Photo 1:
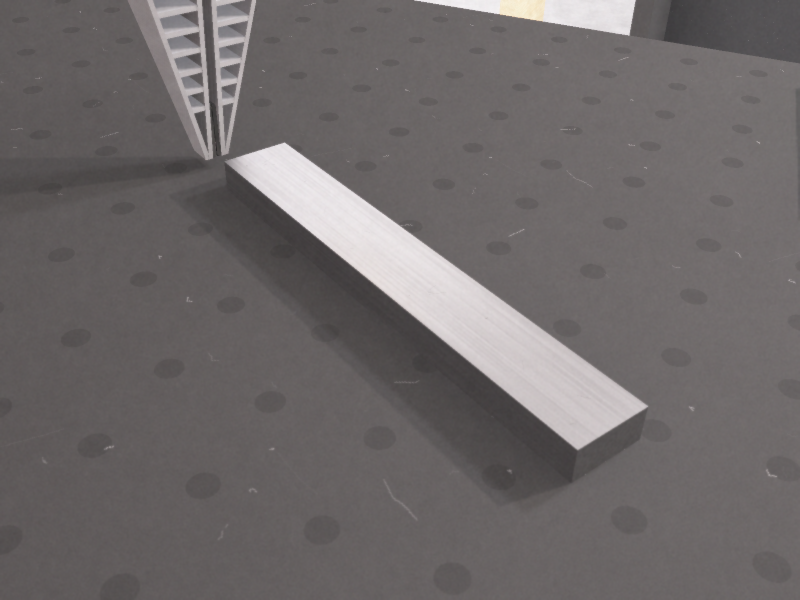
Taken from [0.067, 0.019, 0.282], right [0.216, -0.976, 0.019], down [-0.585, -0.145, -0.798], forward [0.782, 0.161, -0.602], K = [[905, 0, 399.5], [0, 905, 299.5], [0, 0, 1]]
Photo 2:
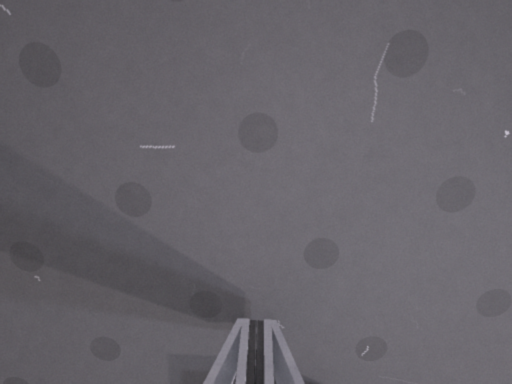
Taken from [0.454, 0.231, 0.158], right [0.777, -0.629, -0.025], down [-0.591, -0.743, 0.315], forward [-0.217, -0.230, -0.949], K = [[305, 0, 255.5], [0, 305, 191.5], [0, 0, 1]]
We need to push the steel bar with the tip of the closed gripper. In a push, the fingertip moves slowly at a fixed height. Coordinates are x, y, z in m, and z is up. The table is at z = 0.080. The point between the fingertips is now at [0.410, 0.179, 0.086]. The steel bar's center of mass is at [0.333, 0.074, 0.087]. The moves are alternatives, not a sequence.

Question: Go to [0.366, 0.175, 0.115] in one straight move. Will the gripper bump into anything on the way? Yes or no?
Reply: No

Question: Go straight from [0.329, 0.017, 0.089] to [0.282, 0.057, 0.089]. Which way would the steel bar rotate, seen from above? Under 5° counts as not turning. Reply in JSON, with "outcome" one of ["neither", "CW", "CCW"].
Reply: {"outcome": "CW"}

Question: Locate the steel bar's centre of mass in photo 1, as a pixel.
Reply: [398, 278]

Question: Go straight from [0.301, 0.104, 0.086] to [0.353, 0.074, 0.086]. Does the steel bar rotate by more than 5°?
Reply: Yes

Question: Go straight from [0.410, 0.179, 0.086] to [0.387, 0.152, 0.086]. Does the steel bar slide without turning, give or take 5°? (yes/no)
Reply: yes

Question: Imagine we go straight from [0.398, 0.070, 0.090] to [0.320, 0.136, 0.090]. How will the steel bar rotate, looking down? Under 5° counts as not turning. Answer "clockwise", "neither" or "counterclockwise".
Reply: counterclockwise

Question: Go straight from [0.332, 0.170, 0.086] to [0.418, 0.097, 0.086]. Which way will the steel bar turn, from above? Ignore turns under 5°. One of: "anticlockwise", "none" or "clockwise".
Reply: clockwise

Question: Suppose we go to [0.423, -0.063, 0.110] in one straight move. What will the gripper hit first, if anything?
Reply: The steel bar

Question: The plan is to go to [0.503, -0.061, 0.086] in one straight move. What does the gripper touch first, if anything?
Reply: Nothing

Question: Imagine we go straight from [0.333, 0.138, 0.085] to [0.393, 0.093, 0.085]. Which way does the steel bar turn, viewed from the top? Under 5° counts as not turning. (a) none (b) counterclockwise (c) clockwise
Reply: c

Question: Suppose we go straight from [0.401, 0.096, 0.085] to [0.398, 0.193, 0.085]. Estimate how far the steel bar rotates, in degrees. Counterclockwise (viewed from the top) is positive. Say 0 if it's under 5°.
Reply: 12

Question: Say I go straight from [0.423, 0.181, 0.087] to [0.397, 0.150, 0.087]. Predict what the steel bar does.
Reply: It slides along with almost no turn.

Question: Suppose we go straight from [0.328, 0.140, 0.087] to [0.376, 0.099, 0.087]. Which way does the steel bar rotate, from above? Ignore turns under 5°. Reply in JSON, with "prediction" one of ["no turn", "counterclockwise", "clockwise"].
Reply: {"prediction": "clockwise"}

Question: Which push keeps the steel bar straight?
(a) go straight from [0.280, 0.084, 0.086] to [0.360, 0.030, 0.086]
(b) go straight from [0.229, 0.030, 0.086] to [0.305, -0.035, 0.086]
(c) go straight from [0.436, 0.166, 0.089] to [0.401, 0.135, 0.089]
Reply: (c)
